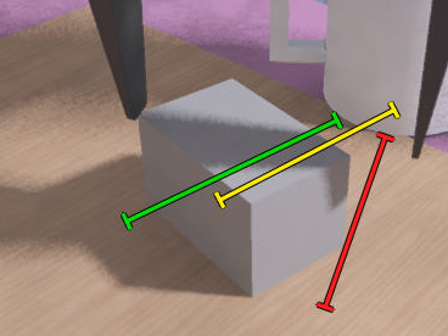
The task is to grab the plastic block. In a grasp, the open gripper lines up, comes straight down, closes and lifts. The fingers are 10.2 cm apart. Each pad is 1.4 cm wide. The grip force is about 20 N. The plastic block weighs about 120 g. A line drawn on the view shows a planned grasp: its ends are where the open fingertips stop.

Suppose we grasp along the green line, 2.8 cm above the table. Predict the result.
It's held firmly, and lifts cleanly.
